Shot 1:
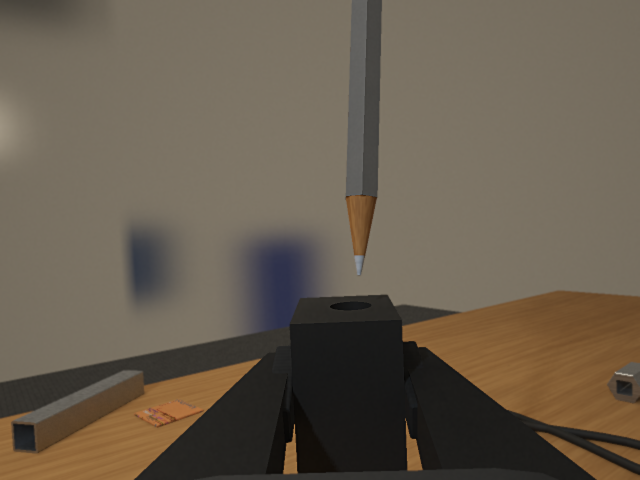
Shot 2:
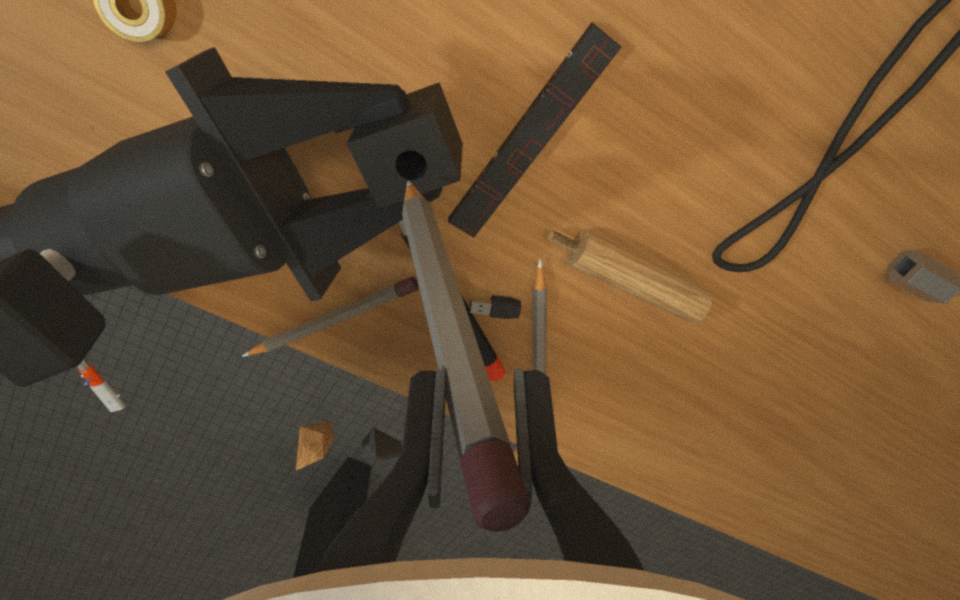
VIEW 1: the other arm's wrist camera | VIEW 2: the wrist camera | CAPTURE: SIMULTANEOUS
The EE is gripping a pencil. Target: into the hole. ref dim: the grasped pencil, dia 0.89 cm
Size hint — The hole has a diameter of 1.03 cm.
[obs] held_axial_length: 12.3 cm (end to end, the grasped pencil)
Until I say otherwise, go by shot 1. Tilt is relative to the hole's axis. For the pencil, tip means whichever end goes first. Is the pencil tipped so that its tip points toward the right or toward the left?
Its tip points toward the left.

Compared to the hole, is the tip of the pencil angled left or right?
Left.

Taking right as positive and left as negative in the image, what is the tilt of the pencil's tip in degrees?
-4°

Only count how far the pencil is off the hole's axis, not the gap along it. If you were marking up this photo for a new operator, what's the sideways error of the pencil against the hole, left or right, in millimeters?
Right, 2 mm

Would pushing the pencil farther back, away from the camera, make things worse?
No

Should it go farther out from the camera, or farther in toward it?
Farther out from the camera, 1 mm.

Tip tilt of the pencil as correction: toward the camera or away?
As correction, the tip should be tilted 11° away from the camera.
